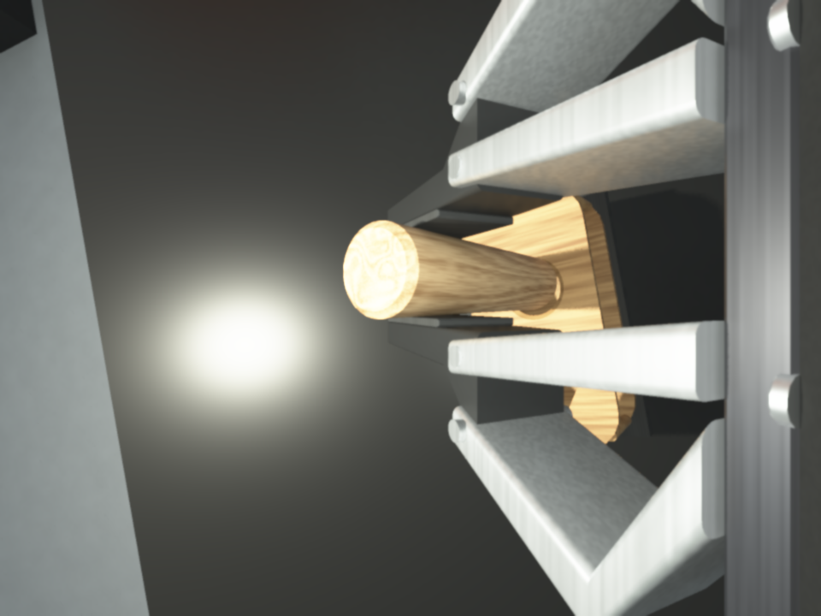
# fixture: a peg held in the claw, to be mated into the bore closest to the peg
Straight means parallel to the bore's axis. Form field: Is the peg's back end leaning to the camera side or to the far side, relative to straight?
The back end leans 3° to the camera side.

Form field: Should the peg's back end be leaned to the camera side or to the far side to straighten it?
The back end should be leaned 3° to the far side.

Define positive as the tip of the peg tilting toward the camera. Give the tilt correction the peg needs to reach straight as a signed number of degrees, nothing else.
3

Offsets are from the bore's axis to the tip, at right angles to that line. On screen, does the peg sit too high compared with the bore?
Yes

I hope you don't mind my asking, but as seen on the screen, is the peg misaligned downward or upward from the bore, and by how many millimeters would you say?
Upward, 2.4 mm
